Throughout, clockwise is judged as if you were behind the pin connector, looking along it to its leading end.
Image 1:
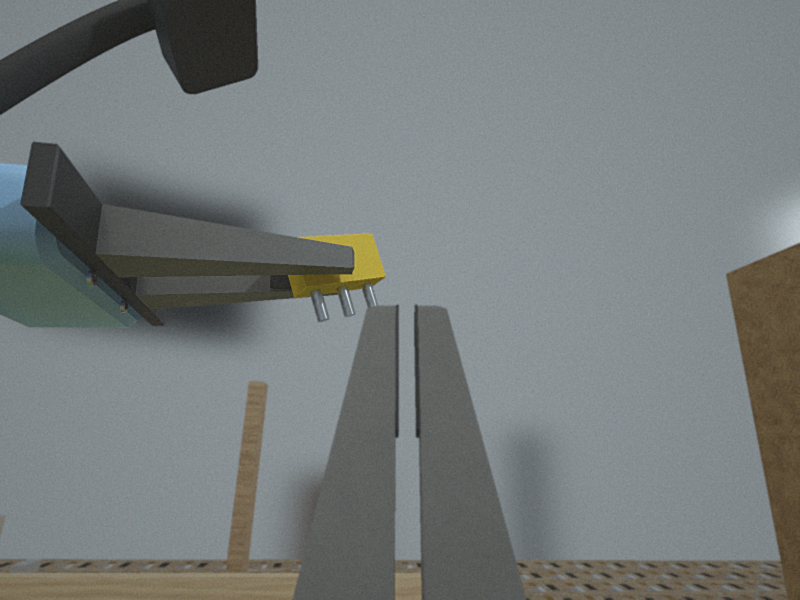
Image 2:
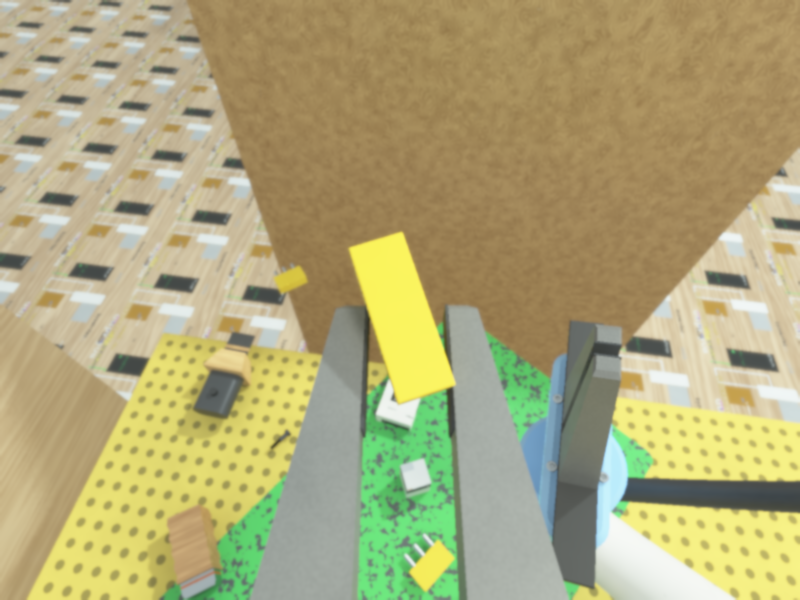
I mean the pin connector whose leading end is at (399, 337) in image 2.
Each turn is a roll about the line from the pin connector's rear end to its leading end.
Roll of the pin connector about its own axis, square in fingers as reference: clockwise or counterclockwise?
Counterclockwise

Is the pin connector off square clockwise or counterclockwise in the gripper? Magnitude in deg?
18° counterclockwise
